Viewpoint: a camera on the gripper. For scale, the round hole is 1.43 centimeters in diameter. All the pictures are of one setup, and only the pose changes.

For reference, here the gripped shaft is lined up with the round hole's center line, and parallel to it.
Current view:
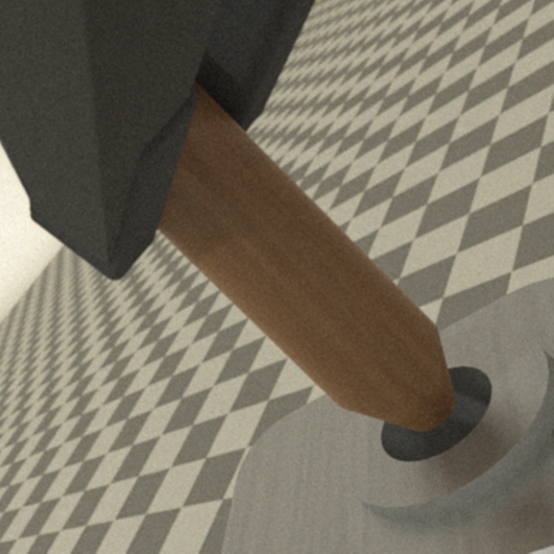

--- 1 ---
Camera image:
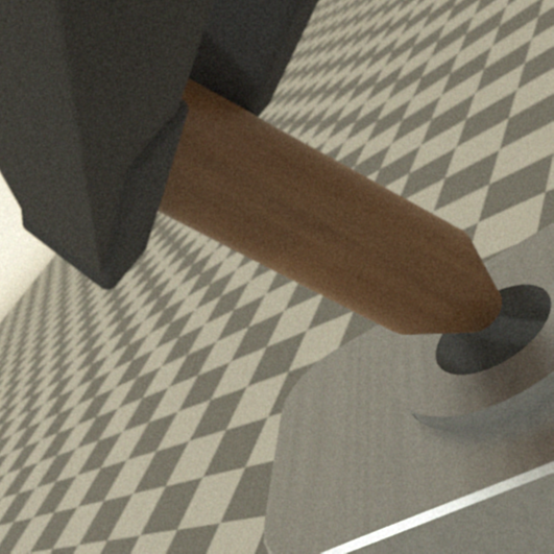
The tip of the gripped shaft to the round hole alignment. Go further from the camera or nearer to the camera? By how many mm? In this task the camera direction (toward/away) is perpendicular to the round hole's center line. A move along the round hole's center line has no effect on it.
Nearer, 2.8 mm
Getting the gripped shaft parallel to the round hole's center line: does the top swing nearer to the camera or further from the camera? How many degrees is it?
Further, 11°
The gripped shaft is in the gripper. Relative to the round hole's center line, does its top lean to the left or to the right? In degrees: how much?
Left, 15°
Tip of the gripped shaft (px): (480, 310)
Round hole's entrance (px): (490, 328)
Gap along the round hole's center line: 1.1 mm

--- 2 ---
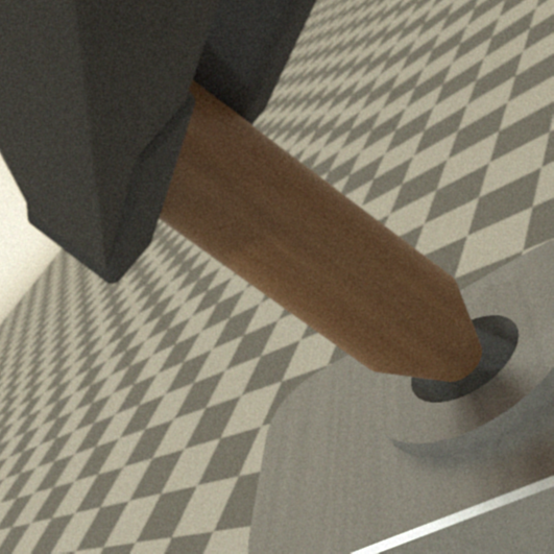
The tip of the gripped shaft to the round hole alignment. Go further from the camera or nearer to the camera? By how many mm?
Further, 3.2 mm
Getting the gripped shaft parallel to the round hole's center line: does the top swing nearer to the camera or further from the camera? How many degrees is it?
Further, 5°
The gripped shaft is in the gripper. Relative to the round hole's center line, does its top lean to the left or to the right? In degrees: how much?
Left, 8°
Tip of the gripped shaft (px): (460, 360)
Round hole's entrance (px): (462, 358)
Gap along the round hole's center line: 1.8 mm

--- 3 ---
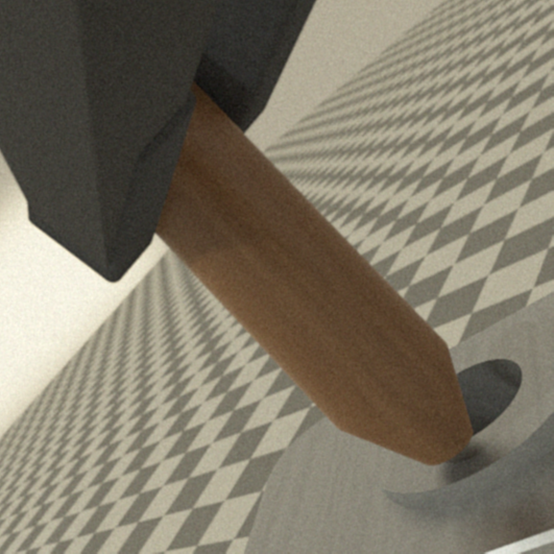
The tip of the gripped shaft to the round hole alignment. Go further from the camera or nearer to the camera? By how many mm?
Further, 8.0 mm
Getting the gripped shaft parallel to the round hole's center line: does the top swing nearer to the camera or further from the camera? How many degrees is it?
Nearer, 6°
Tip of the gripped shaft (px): (447, 446)
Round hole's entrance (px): (462, 403)
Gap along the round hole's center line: 1.4 mm

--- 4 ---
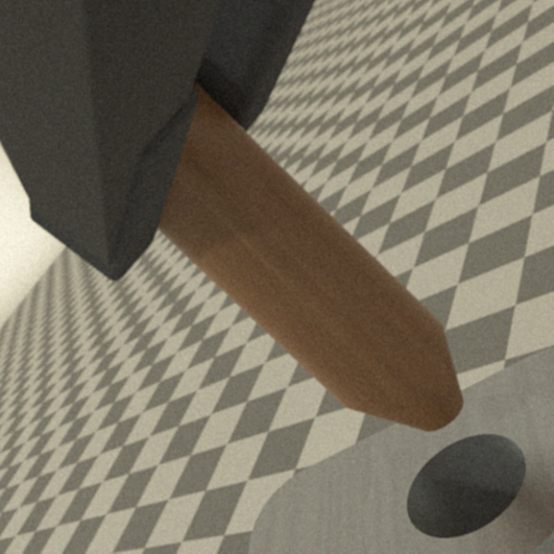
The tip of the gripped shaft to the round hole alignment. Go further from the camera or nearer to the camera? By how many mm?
Nearer, 3.7 mm
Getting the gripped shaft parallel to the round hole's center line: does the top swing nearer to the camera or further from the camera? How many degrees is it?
Nearer, 2°
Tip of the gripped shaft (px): (440, 411)
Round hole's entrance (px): (462, 484)
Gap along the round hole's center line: 6.0 mm

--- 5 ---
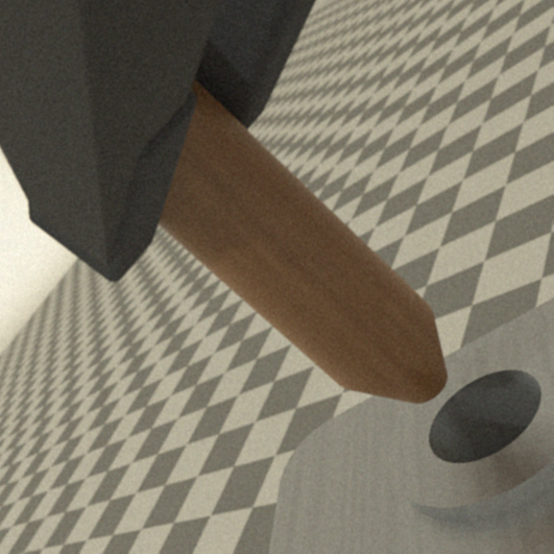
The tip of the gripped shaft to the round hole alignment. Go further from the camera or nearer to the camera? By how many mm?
Nearer, 3.5 mm
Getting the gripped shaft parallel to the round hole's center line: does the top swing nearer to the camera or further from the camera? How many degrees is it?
Further, 8°
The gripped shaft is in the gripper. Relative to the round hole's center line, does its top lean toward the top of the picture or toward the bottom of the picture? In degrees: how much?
Down, 1°
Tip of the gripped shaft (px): (425, 384)
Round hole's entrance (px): (482, 415)
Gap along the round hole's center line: 5.6 mm

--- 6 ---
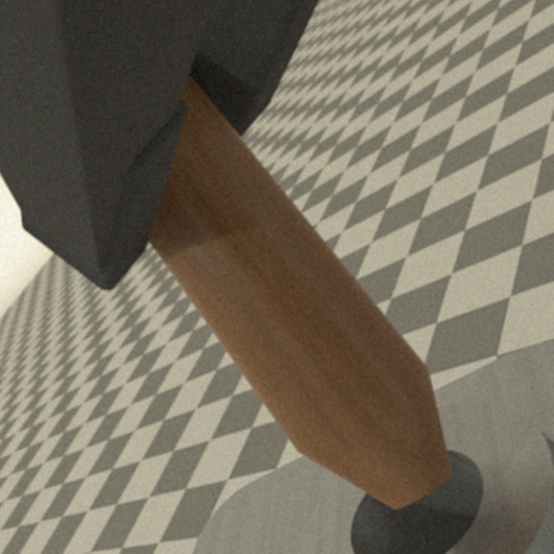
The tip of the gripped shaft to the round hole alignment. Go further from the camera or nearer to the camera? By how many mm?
Further, 3.8 mm
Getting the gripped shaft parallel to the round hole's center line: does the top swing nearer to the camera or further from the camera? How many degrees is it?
Nearer, 29°
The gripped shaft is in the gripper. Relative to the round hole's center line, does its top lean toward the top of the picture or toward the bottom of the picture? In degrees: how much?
Up, 10°
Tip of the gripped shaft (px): (423, 491)
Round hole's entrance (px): (412, 508)
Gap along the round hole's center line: 3.3 mm

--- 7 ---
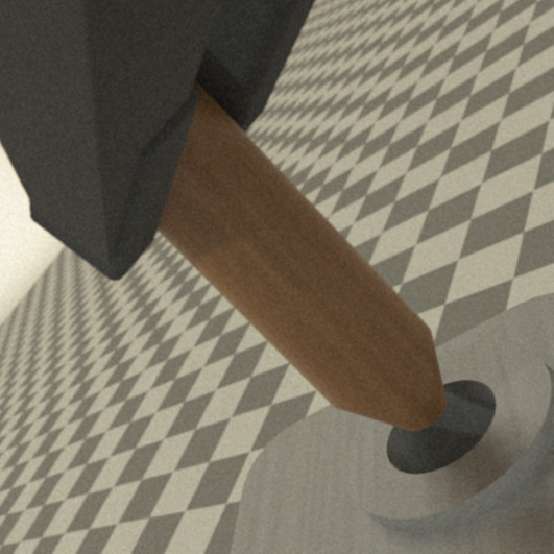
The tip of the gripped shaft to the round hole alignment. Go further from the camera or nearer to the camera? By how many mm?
Nearer, 0.1 mm
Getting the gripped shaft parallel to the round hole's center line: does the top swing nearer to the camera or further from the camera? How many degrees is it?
Further, 2°
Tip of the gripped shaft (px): (423, 411)
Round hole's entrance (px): (438, 425)
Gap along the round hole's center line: 2.5 mm
